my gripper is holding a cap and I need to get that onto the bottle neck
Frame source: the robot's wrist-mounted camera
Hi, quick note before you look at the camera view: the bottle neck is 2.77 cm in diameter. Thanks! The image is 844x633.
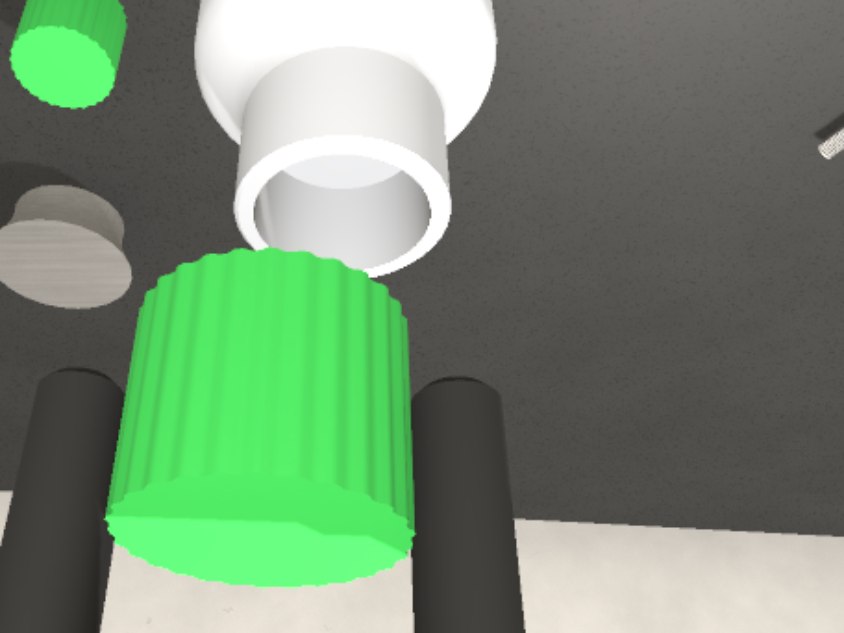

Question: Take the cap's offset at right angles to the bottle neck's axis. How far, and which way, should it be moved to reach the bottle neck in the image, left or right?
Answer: 8 mm right
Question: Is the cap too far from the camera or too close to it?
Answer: Too far from the camera, by 3 mm.
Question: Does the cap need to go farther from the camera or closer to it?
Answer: Closer to the camera, by 3 mm.
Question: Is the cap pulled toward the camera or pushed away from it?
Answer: pushed
